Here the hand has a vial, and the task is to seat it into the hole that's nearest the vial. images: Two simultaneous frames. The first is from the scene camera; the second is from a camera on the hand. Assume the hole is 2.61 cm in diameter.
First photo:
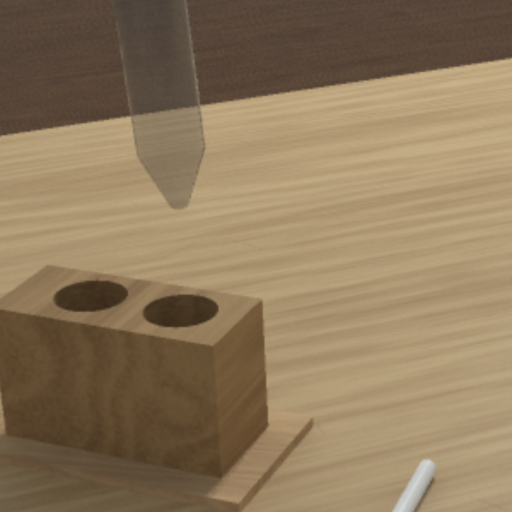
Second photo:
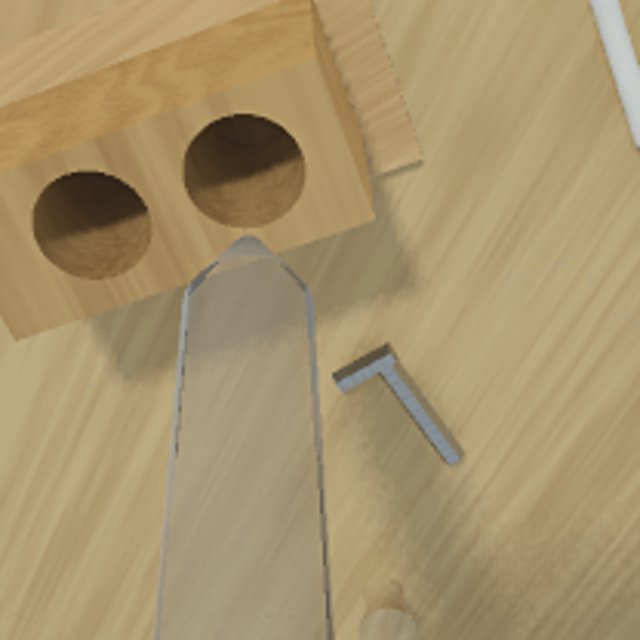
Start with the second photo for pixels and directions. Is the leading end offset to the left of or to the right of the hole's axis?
right
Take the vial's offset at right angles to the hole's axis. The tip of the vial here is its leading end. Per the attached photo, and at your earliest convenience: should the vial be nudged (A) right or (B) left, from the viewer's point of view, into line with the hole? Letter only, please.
B
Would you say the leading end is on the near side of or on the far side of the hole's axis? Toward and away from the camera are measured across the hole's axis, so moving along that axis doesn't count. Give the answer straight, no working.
near side
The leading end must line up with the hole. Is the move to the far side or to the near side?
far side
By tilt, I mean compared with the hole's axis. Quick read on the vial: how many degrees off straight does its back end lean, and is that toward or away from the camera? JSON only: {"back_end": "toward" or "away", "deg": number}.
{"back_end": "away", "deg": 5}
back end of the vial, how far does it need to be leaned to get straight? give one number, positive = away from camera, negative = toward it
-5°
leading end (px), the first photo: [179, 206]
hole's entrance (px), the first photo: [180, 310]
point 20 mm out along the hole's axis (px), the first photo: [176, 256]
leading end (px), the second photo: [248, 248]
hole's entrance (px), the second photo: [244, 172]
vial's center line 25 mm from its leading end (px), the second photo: [247, 328]
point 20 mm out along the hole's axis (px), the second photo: [241, 213]
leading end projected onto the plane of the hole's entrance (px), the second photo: [252, 166]
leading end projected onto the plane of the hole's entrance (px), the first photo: [187, 310]
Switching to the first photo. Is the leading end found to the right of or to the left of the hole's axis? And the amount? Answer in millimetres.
right, 2.2 mm
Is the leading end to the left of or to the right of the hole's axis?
right
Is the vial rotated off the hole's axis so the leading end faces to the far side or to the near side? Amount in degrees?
far side, 4 degrees
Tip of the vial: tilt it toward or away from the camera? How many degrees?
Toward, 4°
